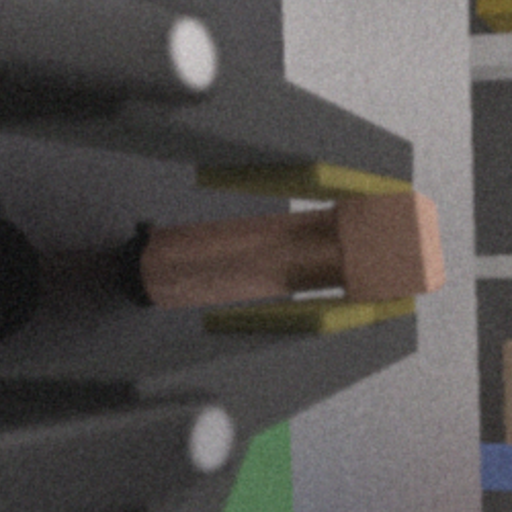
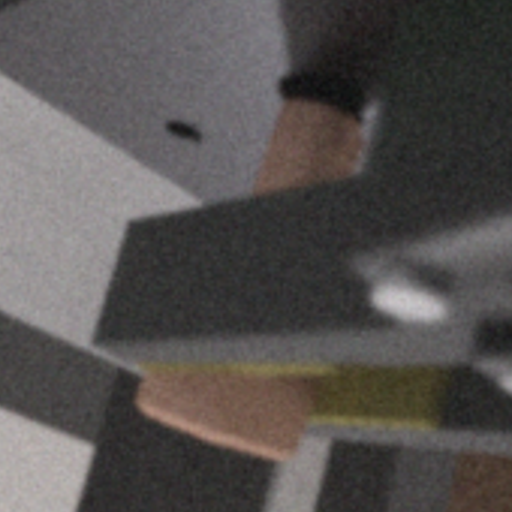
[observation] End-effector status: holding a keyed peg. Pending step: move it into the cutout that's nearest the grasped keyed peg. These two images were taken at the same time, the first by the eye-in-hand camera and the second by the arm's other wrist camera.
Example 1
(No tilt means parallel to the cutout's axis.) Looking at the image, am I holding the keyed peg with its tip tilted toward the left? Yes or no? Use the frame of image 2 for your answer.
No
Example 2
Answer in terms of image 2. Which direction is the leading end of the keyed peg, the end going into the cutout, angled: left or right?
right
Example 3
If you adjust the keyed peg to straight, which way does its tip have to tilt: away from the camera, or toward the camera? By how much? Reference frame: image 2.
Away from the camera, 13 degrees
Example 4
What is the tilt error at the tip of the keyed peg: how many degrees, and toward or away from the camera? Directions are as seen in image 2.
13° toward the camera
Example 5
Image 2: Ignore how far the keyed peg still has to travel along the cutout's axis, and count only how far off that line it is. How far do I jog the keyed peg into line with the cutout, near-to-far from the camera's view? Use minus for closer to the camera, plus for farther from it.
+1 mm
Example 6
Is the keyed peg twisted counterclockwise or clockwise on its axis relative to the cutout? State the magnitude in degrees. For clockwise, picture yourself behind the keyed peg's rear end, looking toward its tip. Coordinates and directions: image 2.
0°
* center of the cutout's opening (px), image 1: x=147, y=271
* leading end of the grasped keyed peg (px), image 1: x=158, y=274
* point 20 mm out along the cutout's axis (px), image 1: x=278, y=270
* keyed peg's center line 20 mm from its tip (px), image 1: x=304, y=257
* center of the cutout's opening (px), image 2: x=322, y=96
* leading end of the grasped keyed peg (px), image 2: x=323, y=114
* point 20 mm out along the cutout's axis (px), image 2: x=278, y=256
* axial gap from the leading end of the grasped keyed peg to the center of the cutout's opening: 3 mm
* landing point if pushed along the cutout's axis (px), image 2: x=329, y=91
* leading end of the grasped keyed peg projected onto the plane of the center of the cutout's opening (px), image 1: x=139, y=274
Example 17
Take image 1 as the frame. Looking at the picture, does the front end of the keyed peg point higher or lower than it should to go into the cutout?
lower
